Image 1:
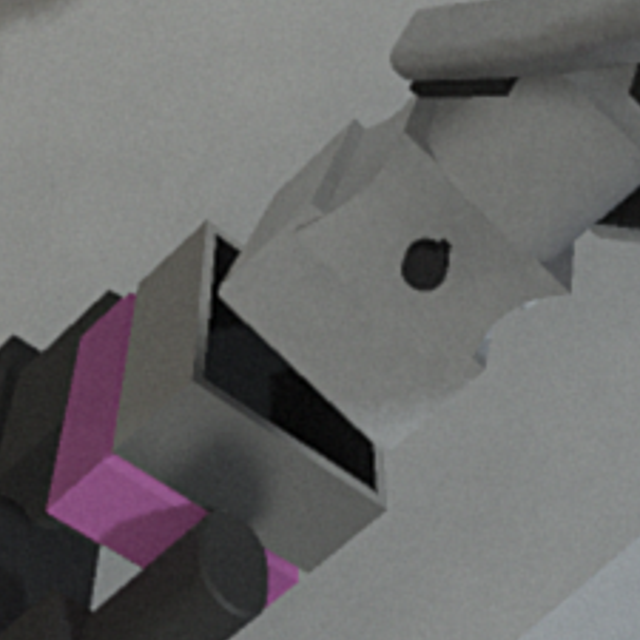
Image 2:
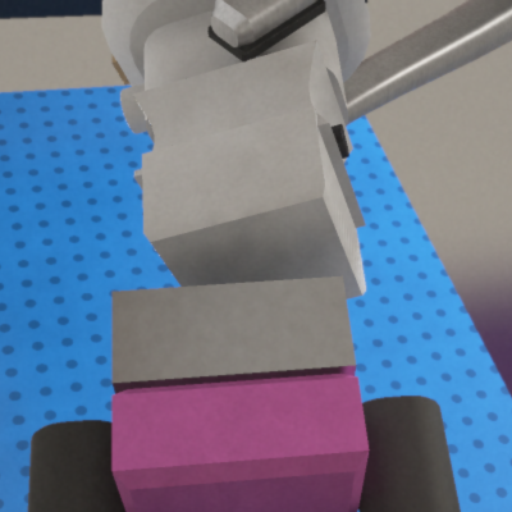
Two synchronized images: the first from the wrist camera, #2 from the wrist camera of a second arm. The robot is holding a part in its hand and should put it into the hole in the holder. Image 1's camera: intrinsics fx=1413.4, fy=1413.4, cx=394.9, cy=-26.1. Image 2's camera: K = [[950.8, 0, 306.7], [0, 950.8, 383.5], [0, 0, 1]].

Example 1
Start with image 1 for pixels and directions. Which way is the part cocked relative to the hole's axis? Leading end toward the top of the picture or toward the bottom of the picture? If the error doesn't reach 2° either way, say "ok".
ok

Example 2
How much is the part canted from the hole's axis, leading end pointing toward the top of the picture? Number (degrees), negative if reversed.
-1

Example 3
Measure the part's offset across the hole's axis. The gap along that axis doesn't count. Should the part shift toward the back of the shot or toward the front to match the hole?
Toward the back

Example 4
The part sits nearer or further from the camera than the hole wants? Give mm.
Nearer, 6.6 mm.

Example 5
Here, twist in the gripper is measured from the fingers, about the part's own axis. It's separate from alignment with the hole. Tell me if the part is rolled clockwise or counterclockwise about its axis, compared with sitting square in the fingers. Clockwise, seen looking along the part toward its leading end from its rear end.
clockwise

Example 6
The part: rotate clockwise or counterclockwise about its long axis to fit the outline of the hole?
counterclockwise
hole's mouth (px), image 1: (293, 357)
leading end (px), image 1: (322, 318)
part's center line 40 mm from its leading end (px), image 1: (566, 99)
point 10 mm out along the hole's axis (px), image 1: (348, 309)
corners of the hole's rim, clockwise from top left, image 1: (215, 232), (367, 340), (377, 494), (203, 378)
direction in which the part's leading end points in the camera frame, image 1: [-0.69, 0.67, 0.28]
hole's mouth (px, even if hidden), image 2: (233, 345)
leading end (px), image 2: (262, 270)
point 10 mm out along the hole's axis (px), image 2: (229, 290)
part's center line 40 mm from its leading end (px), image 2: (243, 77)
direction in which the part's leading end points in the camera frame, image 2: [0.10, 0.87, -0.49]
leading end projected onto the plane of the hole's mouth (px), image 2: (268, 326)
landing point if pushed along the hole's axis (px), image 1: (266, 368)

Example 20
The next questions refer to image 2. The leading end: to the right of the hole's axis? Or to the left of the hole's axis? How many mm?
right, 5.2 mm

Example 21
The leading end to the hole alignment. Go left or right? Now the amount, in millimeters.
left, 5.2 mm
